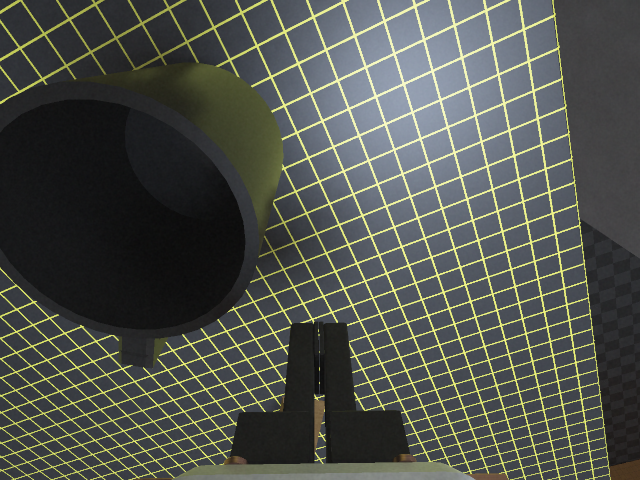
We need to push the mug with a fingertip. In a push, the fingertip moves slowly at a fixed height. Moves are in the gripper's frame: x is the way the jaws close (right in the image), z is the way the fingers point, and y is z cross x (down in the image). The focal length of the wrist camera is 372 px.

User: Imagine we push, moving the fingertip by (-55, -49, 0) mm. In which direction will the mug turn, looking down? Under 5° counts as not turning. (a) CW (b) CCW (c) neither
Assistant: c
